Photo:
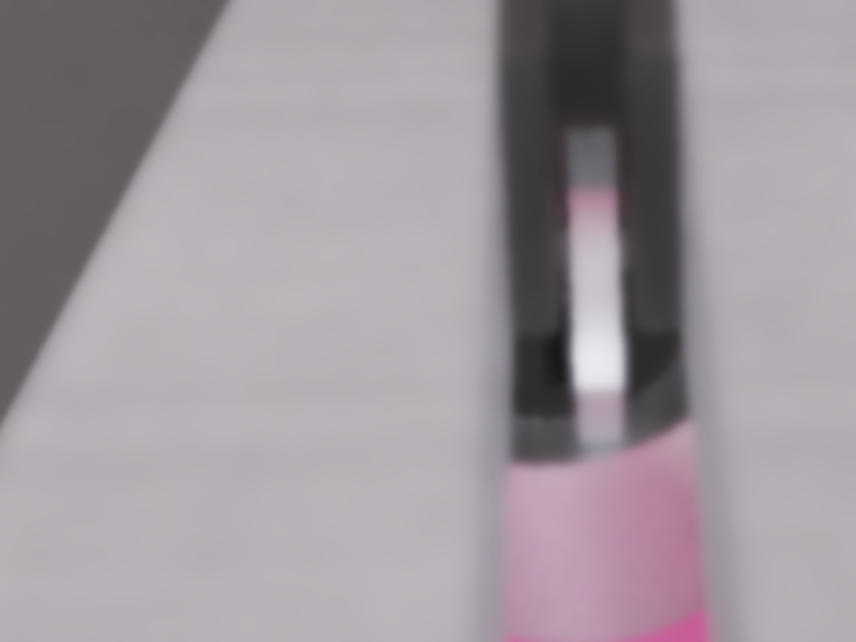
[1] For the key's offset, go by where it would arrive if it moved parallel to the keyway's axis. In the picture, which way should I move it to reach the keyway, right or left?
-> left
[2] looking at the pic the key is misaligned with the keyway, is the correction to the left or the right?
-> to the left
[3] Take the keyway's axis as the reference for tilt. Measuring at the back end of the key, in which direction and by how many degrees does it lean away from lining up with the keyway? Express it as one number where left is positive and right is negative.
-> -6°
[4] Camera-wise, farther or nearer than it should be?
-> Nearer
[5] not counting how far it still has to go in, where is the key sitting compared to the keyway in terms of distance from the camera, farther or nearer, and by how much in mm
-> nearer, 7.7 mm
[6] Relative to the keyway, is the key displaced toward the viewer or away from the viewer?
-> Toward the viewer
